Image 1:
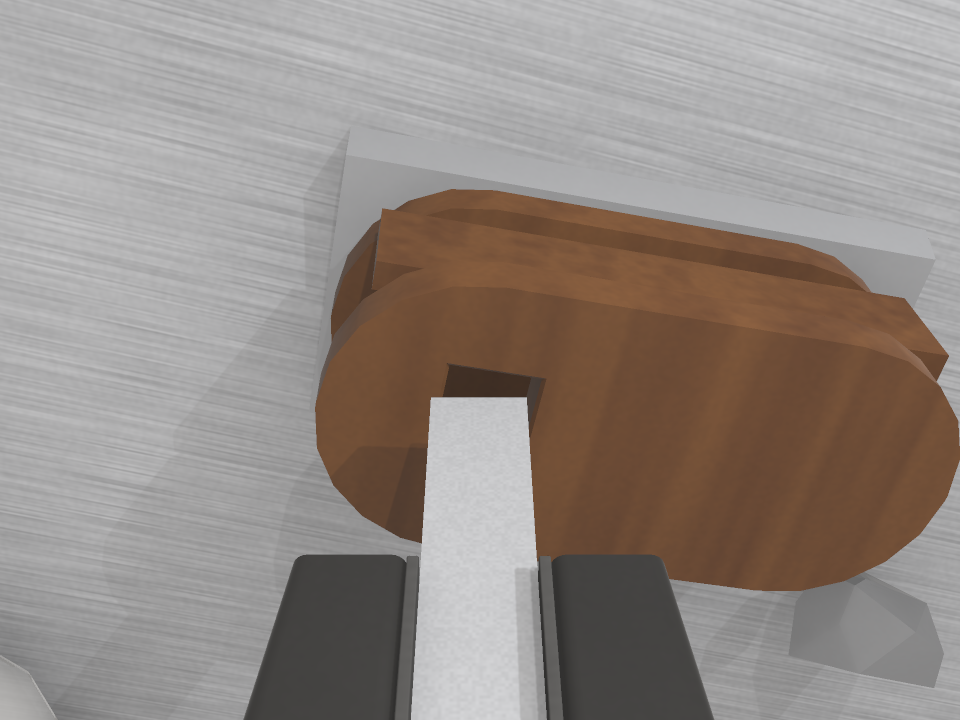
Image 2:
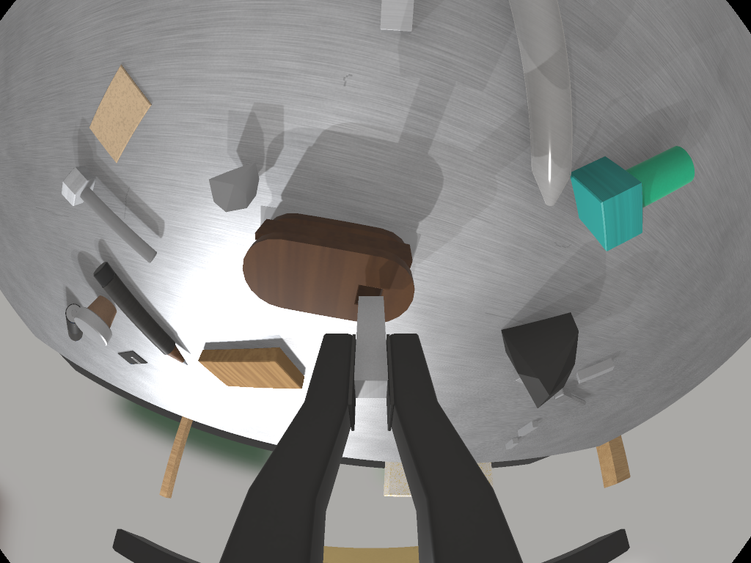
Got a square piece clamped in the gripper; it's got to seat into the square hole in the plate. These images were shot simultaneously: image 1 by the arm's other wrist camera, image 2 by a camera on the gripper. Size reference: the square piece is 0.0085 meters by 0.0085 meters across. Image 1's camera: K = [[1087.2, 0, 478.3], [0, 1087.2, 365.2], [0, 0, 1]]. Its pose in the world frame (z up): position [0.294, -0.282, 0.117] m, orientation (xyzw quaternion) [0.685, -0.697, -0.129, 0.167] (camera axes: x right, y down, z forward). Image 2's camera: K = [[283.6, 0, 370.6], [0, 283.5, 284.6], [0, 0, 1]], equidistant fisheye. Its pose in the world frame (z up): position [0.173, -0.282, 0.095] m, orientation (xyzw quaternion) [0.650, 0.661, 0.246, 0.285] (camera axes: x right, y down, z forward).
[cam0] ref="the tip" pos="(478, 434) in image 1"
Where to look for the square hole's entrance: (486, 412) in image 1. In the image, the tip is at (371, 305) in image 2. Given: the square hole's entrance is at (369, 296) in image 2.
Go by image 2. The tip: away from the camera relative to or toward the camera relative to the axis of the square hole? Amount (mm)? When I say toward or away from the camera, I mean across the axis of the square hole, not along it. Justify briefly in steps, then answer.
Image 2: tip at (371, 305), square hole at (369, 296)
Image 1: tip at (478, 434), square hole at (486, 412)
Let g be the gap along the axis, d the offset away from image 2's camera, and s the offset to the right in image 2
s ≈ 0.9 mm
In image 2 it looks 3.0 mm out along the axis: 0.63 g + 0.78 d - 0.01 s = 3.0
In image 1 it looks 1.9 mm out along the axis: 0.56 g - 0.82 d - 0.08 s = 1.9
Solving: g = 4.2 mm, d = 0.5 mm
Final answer: 0.5 mm away

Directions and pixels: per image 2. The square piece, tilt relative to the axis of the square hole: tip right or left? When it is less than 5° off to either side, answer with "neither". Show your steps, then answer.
Tip at (371, 305)
30 mm back along its center line: (371, 372)
If it were straight, that would be at (367, 375)
The difference has a component of 3.1 px right
At about 3.64 px/mm, that's 3.1 / 3.64 = 0.9 mm
Its tail end leans asin(0.9 / 30) = 2° that way, so its tip points left
Final answer: neither

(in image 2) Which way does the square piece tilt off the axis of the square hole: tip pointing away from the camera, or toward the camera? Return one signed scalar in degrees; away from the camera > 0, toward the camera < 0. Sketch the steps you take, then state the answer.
If it were straight, the square piece would be seen about 41° from end-on
It's seen about 38° from end-on
Its tail end leans 41 - 38 = 3° toward the camera, so its tip points away from the camera
Final answer: +3

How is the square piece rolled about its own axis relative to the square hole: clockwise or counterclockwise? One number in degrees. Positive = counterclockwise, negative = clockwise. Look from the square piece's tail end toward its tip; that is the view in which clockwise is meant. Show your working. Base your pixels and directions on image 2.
Across its tip, its midline runs from (359, 305) to (383, 305)
Matched to the square hole, that would run from (359, 303) to (382, 307)
So it's rolled about 11° counterclockwise
Final answer: +11
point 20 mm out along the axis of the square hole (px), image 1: (495, 554)
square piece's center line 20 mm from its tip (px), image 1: (478, 595)
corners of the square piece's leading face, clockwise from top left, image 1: (430, 396), (526, 396), (524, 470), (433, 470)
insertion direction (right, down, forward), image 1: [-0.03, -0.52, 0.85]
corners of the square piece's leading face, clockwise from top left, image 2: (358, 295), (383, 295), (382, 314), (359, 314)
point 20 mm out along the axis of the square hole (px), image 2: (366, 337)
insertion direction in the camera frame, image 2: [0.03, -0.60, 0.80]
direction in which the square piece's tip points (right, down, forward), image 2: [0.00, -0.56, 0.83]
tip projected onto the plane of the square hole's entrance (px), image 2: (371, 297)
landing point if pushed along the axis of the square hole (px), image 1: (477, 408)

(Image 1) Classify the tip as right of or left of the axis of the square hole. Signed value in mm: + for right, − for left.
-0.8

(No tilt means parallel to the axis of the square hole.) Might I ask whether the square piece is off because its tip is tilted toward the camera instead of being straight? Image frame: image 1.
Yes

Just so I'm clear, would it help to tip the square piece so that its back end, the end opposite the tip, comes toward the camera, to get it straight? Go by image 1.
Yes
